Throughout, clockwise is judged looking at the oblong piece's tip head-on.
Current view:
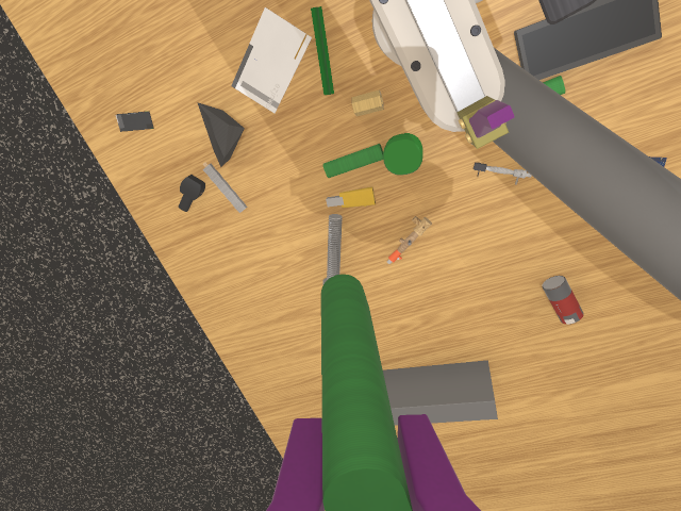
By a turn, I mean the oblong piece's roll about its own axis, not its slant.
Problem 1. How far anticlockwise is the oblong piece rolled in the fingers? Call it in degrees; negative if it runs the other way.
-16
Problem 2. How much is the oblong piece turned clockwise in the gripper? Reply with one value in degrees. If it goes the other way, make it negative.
16
